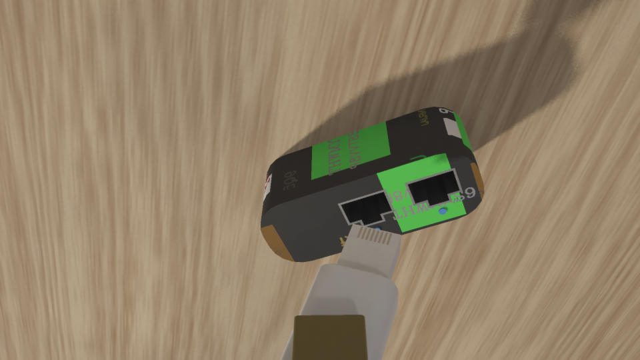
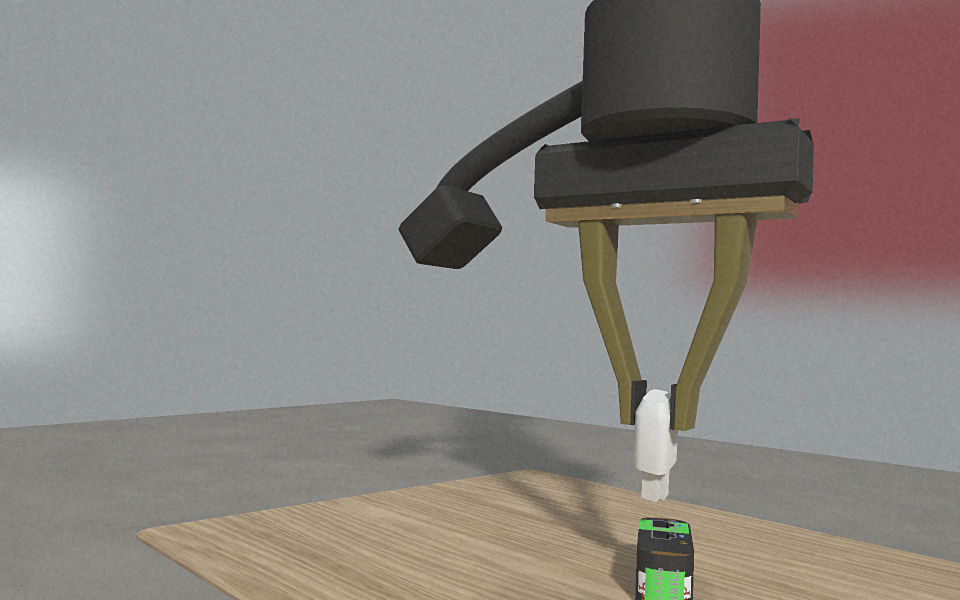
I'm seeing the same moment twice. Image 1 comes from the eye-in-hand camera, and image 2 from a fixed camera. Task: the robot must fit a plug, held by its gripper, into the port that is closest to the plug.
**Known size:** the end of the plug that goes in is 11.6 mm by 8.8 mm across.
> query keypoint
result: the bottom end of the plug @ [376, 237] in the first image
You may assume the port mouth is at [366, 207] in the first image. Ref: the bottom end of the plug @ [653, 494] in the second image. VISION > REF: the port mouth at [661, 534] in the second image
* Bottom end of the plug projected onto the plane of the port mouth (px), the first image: [372, 194]
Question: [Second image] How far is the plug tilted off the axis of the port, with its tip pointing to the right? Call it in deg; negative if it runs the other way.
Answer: -0.6
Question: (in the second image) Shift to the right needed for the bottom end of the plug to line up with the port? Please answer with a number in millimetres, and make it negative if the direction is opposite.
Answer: 3.6
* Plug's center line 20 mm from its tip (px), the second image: [655, 453]
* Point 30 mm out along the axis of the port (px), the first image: [373, 293]
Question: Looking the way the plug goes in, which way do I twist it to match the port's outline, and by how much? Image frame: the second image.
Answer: Counterclockwise, 20.8°
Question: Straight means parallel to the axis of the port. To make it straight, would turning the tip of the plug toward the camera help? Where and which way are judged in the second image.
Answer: Yes
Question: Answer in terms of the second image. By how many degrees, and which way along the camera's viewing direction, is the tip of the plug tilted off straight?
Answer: 20.7° away from the camera
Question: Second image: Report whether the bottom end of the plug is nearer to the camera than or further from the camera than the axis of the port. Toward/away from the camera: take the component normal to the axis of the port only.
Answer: Further
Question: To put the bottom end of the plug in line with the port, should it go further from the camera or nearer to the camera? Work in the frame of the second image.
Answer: Nearer
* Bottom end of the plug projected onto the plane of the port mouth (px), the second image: [652, 532]
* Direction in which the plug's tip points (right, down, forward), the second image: [0.04, 0.95, 0.32]
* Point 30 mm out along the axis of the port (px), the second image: [663, 464]
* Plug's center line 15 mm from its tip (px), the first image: [358, 287]
